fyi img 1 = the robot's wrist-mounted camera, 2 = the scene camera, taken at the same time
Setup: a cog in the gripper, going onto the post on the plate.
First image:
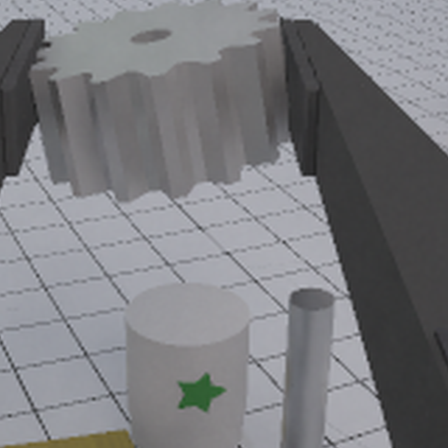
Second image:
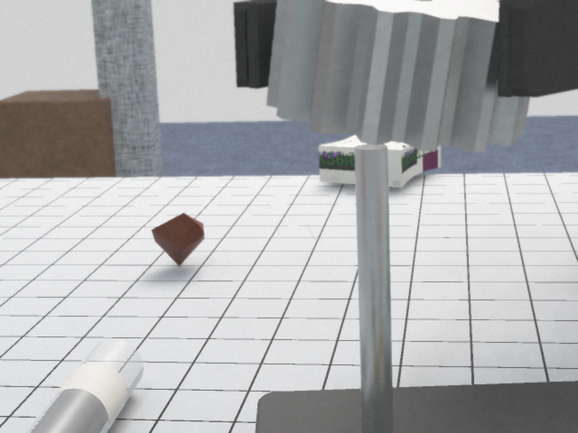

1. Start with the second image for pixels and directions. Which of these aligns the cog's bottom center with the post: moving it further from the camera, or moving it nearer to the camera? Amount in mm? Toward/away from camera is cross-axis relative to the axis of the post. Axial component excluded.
further, 36.0 mm
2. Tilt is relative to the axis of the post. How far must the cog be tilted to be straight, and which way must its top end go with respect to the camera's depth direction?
4 degrees, top end away from the camera
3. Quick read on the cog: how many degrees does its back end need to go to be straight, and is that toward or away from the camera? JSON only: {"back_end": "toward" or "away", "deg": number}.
{"back_end": "away", "deg": 4}
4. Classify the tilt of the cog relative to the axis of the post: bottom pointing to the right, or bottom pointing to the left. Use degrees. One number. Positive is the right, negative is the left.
-9
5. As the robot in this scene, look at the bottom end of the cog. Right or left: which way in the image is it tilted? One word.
left
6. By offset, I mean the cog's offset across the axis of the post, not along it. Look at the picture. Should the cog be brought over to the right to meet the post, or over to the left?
left
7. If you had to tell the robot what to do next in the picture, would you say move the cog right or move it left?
I'd say move it left.
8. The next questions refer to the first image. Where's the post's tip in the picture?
(312, 298)
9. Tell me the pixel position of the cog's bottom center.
(171, 146)
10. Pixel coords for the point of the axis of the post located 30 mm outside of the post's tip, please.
(323, 96)
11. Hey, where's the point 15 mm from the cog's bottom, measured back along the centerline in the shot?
(155, 59)
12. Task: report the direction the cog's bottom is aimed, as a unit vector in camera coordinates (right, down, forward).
[0.17, 0.96, 0.23]
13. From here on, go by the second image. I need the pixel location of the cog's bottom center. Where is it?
(393, 116)
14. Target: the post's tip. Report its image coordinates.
(371, 146)
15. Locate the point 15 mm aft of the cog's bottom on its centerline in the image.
(407, 22)
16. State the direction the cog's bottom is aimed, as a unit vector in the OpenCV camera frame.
[-0.11, 0.94, 0.31]
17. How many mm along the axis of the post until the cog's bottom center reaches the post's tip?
11.3 mm
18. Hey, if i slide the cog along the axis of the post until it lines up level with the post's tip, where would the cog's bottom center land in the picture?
(395, 185)
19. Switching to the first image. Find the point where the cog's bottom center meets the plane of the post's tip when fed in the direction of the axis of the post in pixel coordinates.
(171, 209)
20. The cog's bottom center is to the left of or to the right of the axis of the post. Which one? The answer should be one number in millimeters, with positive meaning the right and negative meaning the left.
-21.7
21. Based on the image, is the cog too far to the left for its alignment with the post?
Yes
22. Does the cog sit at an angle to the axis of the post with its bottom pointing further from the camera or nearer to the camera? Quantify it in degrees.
further, 1°
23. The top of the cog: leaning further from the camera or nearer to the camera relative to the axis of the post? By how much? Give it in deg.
nearer, 1°
